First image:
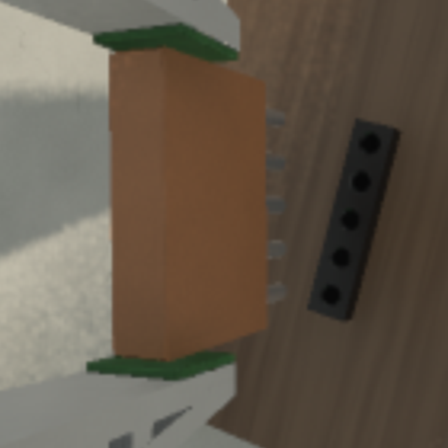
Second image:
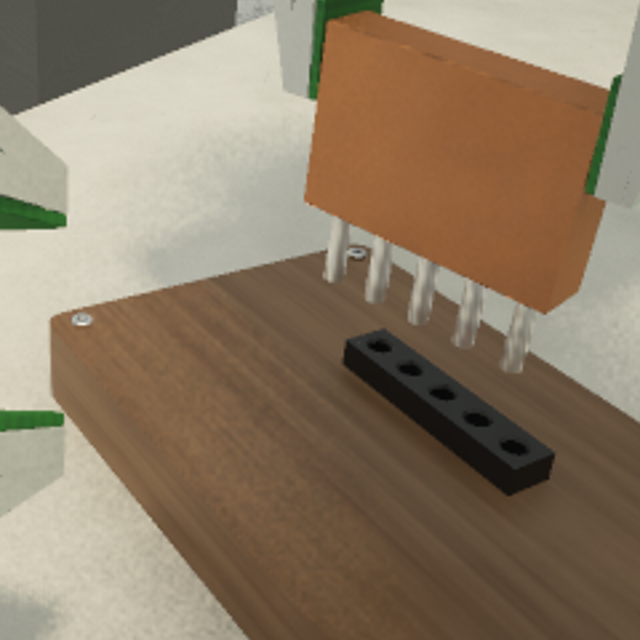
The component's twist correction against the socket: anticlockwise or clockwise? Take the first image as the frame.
The twist correction is clockwise.
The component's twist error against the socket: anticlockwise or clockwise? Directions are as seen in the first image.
The twist error is anticlockwise.
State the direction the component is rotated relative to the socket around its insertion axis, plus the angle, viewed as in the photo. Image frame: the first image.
counterclockwise, 15°
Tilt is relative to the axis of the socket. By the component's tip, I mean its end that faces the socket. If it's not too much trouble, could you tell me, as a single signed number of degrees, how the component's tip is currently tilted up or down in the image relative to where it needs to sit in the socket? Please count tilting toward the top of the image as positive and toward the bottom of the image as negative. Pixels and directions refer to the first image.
+3°
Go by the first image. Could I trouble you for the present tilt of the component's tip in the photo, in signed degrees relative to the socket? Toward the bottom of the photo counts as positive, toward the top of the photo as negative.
-3°
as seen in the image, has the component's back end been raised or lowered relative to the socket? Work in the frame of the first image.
it's been lowered.
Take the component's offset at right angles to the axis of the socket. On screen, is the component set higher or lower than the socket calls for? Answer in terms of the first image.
higher
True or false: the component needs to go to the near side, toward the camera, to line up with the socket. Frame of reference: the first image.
True
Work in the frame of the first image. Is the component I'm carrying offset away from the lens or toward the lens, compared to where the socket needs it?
It's offset away from the lens.
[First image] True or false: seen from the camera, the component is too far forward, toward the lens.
False
